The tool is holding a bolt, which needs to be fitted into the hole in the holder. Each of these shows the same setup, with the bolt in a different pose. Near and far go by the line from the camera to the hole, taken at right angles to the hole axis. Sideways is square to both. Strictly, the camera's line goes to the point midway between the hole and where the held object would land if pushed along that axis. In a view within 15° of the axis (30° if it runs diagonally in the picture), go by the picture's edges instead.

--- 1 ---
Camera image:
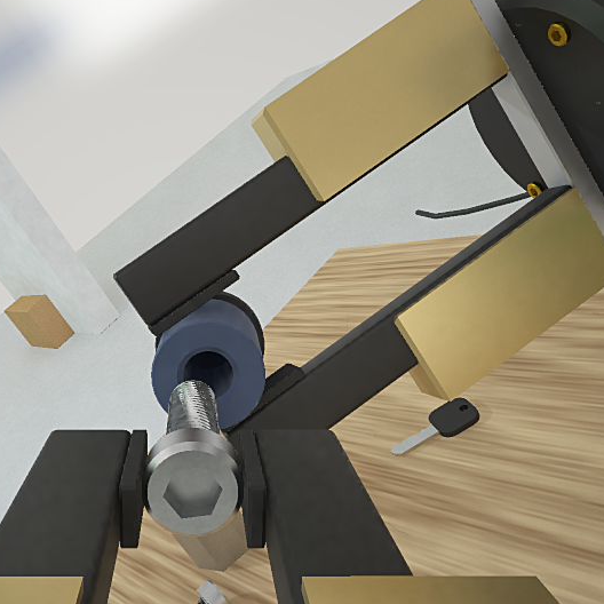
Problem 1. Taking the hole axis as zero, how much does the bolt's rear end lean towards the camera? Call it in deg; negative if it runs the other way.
0.3
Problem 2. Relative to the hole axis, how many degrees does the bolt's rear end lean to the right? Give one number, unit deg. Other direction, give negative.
2.0
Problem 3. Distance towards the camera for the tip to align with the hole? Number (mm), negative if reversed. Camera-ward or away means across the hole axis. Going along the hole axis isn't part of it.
5
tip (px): (192, 401)

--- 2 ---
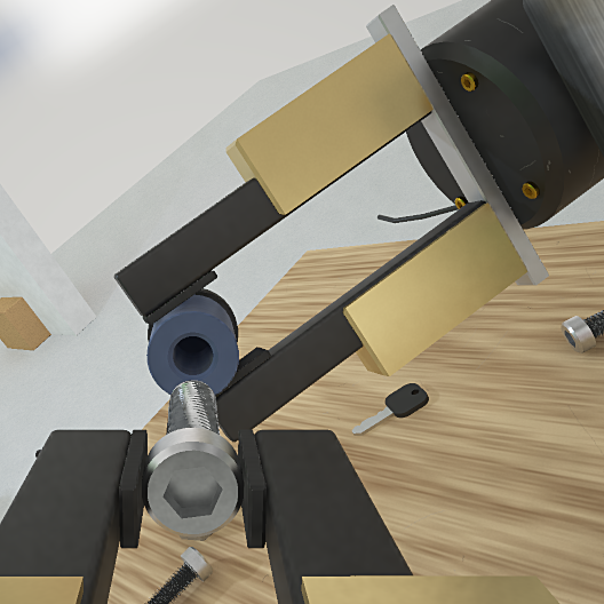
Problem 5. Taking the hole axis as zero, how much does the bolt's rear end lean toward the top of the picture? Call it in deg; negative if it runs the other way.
0.0
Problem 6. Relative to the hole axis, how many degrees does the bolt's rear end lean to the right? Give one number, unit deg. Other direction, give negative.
0.0
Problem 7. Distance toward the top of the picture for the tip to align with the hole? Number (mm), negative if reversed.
0
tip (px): (192, 401)

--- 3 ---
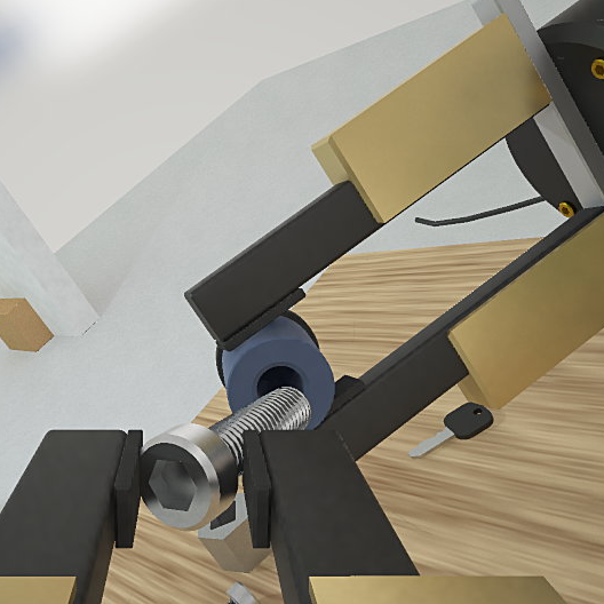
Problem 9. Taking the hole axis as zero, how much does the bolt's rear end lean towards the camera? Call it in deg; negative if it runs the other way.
14.2
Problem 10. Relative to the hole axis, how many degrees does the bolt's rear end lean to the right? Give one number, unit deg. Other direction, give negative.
-28.7
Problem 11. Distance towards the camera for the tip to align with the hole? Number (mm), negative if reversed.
0
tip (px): (289, 409)

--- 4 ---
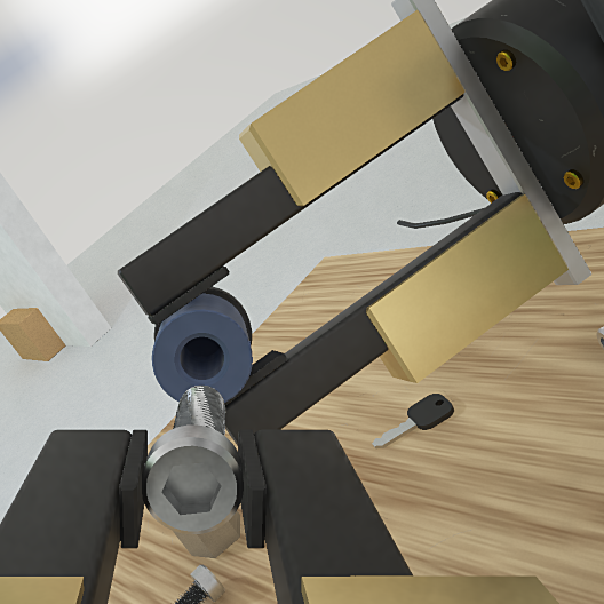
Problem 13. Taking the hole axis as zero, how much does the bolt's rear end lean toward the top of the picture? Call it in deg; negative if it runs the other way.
1.2
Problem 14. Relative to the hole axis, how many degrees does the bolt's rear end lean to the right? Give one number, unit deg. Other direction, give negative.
-1.5
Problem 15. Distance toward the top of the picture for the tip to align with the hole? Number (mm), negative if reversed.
5
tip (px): (202, 406)
